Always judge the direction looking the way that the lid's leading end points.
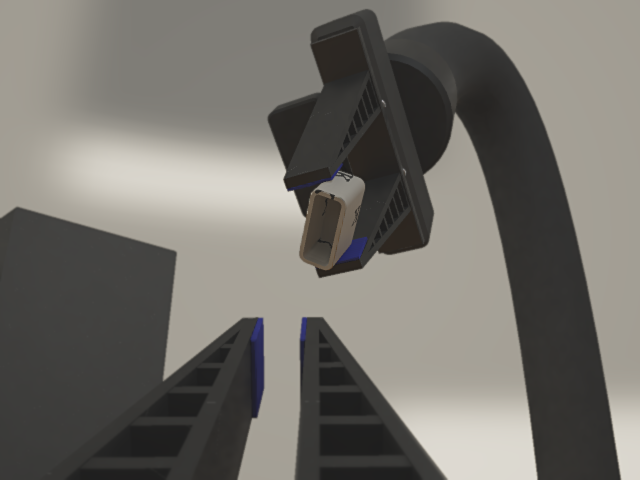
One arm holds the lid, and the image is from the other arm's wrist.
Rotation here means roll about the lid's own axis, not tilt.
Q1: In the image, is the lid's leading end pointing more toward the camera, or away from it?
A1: Toward
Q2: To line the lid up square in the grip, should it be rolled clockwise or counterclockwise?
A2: Clockwise
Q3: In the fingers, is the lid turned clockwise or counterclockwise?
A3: Counterclockwise
